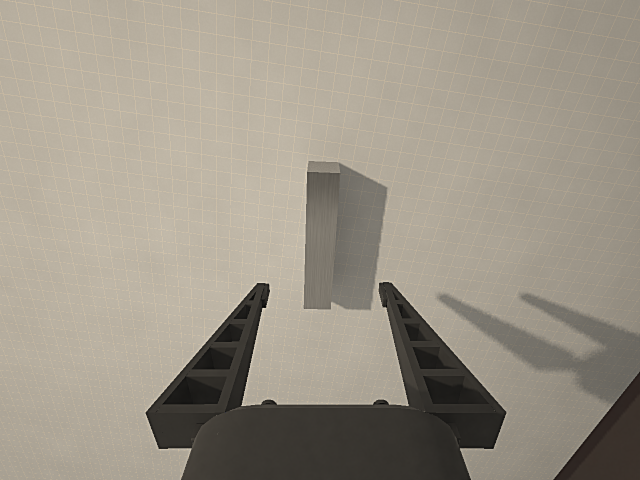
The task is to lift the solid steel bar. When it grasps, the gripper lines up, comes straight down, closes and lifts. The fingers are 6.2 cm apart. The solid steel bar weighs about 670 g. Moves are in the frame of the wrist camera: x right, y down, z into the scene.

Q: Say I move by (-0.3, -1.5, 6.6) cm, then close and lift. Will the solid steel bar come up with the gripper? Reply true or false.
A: false

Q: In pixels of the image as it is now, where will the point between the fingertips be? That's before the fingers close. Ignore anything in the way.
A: (319, 255)

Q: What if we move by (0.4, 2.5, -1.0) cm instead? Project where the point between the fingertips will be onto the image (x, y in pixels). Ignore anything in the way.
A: (332, 335)

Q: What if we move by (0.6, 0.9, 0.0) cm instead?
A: (335, 303)

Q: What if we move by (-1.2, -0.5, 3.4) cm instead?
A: (305, 273)

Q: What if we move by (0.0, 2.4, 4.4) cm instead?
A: (323, 313)

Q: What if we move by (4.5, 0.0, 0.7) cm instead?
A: (400, 285)

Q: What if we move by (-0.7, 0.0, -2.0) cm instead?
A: (311, 292)

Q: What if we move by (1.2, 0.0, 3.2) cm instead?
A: (341, 280)

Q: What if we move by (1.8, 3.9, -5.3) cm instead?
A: (368, 399)
